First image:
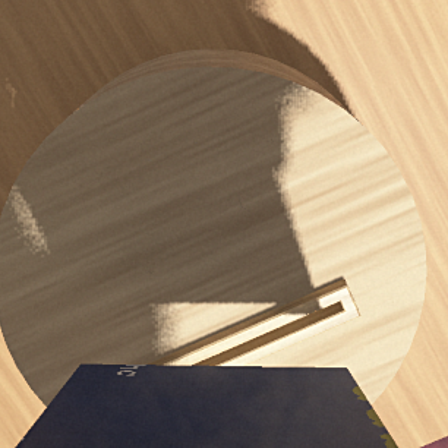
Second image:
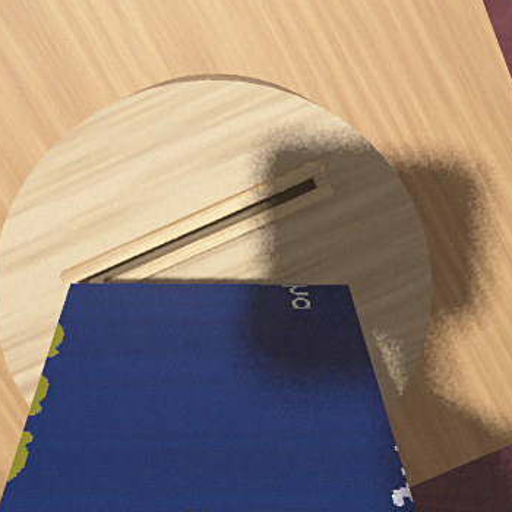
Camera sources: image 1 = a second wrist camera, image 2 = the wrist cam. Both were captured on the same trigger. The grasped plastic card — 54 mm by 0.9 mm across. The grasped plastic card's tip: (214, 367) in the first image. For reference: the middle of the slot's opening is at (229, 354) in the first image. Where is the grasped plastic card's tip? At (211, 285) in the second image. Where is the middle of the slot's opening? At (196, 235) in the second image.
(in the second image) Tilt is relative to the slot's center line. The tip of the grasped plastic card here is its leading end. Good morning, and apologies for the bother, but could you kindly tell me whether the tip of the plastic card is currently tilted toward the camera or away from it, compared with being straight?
Toward
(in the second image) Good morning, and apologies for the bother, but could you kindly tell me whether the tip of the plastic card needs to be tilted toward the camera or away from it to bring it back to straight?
Away
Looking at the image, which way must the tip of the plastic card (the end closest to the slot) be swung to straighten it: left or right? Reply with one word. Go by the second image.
right
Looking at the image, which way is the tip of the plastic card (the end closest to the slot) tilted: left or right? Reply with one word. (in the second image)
left
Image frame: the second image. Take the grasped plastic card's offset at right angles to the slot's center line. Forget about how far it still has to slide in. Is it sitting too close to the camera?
No
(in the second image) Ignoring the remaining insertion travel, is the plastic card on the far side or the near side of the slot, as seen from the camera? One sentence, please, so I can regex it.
It is on the far side.
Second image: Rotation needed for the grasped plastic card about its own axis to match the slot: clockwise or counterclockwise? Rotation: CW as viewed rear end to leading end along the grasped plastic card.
Counterclockwise
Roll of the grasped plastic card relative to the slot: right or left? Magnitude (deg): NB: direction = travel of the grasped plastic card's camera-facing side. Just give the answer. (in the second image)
Right, 26°
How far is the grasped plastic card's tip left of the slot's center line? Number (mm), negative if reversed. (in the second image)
-4
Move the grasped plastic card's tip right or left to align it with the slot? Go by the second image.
Left
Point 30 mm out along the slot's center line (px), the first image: (232, 446)
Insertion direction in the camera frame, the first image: [-0.04, -0.17, 0.99]
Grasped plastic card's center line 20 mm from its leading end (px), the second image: (210, 357)
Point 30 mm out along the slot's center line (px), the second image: (189, 284)
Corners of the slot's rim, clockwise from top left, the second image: (77, 282), (312, 177), (317, 188), (82, 292)
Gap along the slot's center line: 14 mm
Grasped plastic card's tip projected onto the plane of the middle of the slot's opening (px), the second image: (212, 261)
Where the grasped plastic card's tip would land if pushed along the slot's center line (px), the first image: (214, 331)
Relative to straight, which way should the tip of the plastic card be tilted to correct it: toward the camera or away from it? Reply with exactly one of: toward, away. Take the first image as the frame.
toward
